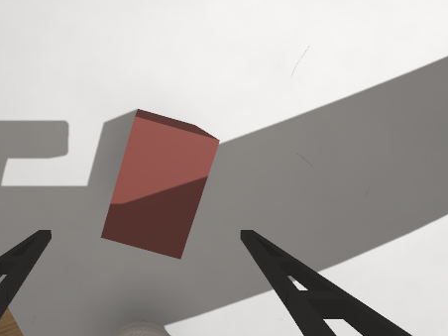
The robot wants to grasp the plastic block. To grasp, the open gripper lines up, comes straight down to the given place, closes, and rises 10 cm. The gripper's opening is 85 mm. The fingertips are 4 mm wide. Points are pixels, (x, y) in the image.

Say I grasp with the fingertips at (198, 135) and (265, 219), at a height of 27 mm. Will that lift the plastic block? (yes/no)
no
